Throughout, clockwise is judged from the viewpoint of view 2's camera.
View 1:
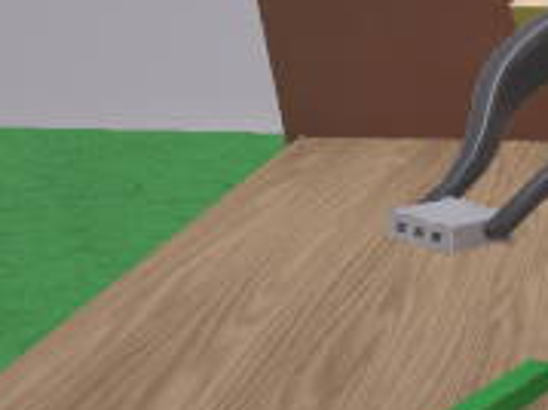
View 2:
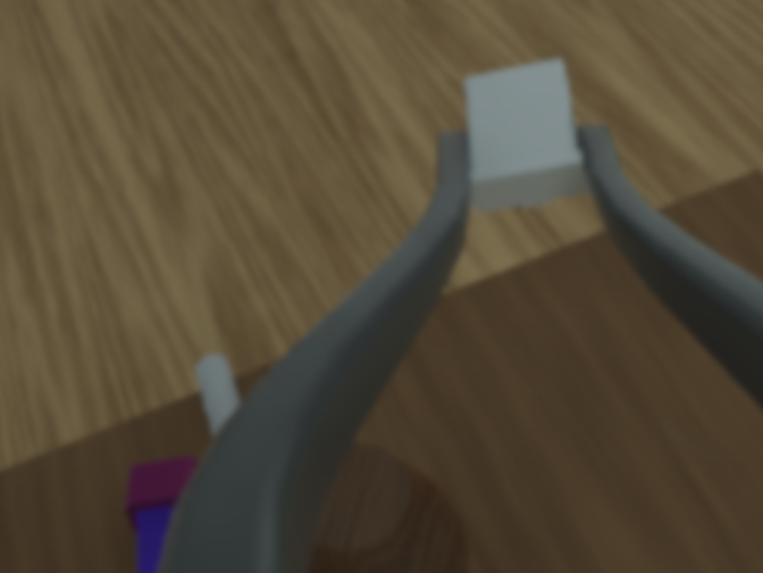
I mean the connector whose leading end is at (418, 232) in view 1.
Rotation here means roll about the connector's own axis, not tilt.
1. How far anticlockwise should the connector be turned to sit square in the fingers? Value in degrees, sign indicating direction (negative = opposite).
-12
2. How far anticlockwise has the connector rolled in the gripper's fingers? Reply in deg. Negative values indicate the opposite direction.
12
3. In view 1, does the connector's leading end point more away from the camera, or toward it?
toward
